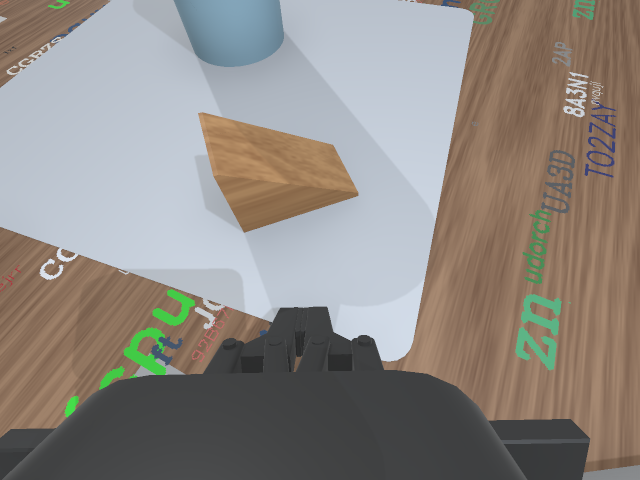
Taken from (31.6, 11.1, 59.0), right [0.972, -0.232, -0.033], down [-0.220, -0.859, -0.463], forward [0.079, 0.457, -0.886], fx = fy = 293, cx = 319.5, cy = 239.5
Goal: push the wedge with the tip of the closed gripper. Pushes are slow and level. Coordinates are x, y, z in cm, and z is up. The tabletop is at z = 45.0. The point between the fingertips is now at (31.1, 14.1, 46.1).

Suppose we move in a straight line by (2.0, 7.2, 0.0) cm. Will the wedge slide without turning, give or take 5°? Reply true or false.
false
